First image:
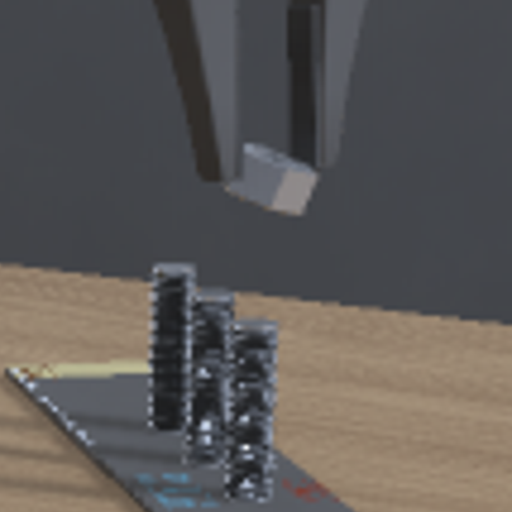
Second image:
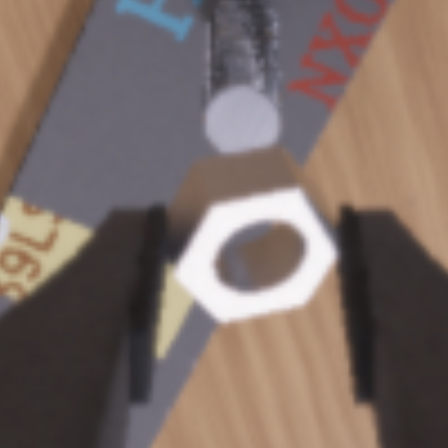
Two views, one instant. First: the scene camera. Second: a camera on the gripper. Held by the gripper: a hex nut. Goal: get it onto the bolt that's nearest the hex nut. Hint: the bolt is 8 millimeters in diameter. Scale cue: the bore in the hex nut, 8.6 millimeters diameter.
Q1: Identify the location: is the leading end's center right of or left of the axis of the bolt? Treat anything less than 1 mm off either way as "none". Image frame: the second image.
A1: none
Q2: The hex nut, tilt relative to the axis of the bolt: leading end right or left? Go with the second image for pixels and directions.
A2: Left
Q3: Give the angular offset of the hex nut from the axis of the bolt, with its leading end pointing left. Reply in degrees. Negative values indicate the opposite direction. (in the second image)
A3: 16
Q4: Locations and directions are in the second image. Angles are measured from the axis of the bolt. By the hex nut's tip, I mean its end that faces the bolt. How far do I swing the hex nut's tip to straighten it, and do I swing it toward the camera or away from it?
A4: 14°, away from the camera
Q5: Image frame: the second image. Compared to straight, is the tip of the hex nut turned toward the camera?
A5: Yes
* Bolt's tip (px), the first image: (254, 322)
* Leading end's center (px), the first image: (257, 198)
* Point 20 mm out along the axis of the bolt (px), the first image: (259, 198)
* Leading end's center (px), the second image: (239, 207)
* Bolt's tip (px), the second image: (241, 122)
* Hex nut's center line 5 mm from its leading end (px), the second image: (255, 243)
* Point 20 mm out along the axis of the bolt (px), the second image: (239, 209)
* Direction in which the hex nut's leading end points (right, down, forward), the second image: [-0.25, -0.65, 0.72]
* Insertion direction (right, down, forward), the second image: [0.02, -0.47, 0.88]
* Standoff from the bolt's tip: 0.0200 m
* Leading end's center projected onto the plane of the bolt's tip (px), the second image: (241, 119)
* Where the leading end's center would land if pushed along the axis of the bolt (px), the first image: (253, 322)
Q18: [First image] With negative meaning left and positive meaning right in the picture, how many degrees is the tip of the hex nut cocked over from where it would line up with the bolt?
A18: -21°
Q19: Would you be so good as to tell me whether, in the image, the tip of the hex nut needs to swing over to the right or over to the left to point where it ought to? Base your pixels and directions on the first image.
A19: It needs to swing 21° over to the right.
